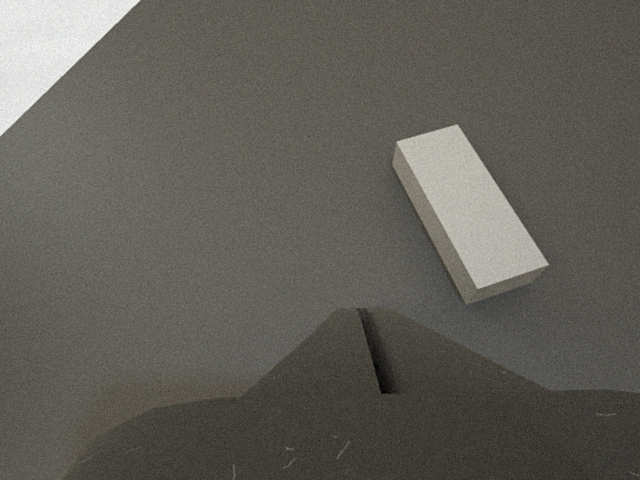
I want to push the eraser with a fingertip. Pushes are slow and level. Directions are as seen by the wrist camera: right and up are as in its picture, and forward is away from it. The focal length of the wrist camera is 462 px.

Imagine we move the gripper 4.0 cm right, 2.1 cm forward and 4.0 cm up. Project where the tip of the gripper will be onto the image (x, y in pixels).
(473, 198)

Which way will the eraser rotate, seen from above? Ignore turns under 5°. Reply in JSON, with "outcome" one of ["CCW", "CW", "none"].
{"outcome": "CCW"}
